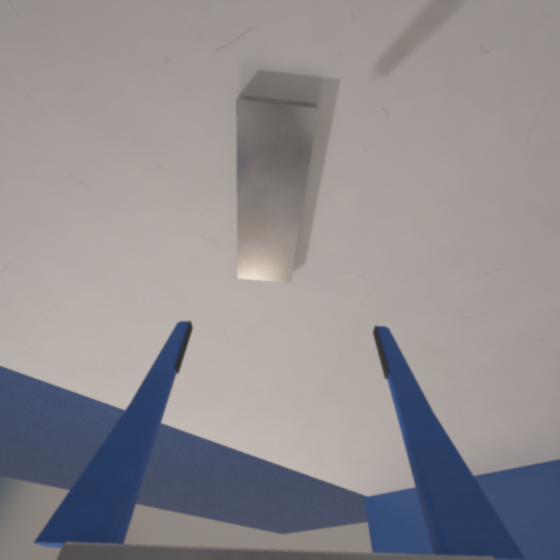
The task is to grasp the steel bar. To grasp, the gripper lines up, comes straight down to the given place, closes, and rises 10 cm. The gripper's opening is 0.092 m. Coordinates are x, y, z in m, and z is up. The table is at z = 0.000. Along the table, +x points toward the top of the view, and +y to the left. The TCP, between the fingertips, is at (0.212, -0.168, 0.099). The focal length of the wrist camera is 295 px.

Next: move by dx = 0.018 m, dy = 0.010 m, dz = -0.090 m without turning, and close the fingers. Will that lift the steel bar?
Yes.

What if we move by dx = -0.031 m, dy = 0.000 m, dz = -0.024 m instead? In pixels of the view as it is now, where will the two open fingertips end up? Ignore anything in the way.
(211, 326) and (355, 329)

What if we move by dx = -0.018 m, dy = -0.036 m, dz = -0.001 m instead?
(264, 345) and (433, 349)

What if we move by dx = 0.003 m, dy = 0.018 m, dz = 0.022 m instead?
(139, 357) and (345, 362)

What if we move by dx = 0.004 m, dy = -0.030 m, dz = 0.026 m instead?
(243, 367) and (458, 373)

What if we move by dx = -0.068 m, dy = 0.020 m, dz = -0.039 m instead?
(196, 342) and (317, 345)

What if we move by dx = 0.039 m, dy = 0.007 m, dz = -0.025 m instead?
(173, 231) and (364, 235)

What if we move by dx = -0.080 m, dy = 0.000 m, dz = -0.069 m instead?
(230, 322) and (336, 325)

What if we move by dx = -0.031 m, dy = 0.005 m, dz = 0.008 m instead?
(190, 371) and (355, 376)
